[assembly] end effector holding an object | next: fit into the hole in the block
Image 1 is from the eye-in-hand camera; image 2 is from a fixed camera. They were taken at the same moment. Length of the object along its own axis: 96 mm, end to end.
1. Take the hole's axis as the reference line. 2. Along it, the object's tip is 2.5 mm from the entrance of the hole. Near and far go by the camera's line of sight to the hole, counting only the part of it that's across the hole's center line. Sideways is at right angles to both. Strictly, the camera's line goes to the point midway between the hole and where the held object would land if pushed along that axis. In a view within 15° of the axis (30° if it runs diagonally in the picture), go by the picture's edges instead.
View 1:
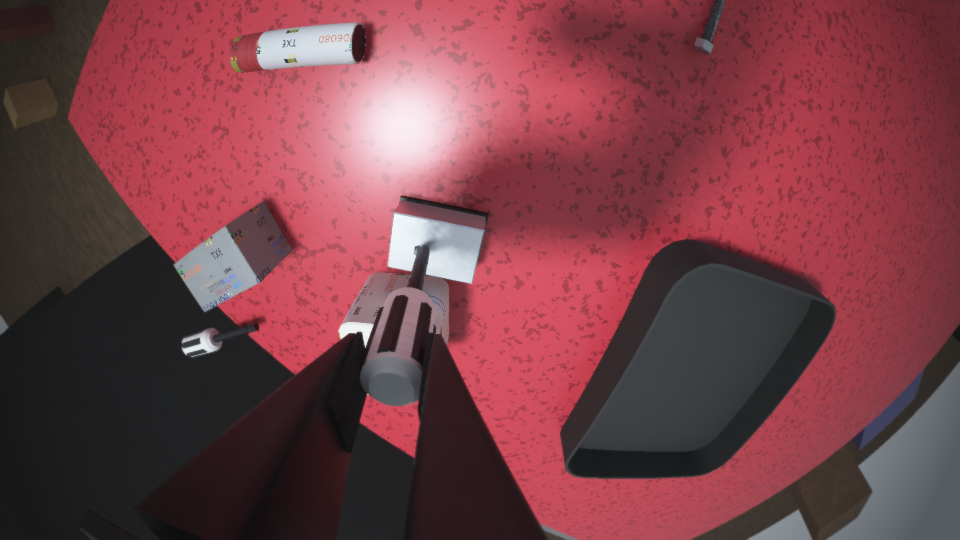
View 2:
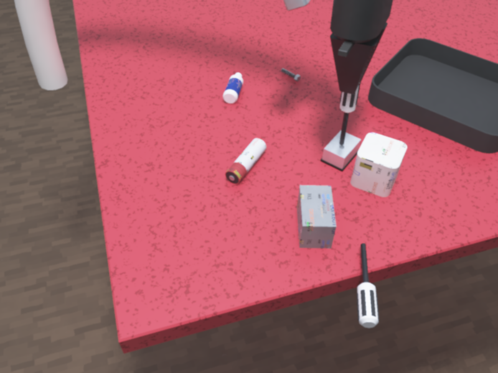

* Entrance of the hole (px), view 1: (420, 251)
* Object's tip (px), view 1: (424, 250)
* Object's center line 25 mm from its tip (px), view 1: (418, 272)
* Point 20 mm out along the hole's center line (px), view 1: (412, 270)
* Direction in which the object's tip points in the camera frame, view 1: [-0.04, -0.43, 0.90]
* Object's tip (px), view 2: (341, 144)
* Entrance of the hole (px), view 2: (341, 147)
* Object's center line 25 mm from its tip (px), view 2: (344, 128)
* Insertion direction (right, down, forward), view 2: [-0.02, 0.67, 0.74]
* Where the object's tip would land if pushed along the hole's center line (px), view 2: (341, 145)
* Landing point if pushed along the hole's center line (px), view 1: (425, 248)
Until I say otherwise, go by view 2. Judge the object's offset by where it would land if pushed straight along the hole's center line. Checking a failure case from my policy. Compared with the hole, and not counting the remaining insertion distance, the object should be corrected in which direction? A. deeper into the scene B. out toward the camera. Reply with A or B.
B
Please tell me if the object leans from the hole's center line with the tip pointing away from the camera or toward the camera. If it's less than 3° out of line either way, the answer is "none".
Toward
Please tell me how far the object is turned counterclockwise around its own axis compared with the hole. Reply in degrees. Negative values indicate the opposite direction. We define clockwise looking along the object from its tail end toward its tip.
11
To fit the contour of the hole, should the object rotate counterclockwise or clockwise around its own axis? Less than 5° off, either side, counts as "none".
Clockwise
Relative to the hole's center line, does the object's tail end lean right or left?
Left
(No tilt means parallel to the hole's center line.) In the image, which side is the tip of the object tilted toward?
Right
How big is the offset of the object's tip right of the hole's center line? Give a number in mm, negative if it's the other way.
-1
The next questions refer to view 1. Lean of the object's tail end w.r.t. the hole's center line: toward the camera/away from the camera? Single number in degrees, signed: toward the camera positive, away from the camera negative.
4
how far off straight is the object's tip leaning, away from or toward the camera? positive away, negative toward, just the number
+4°
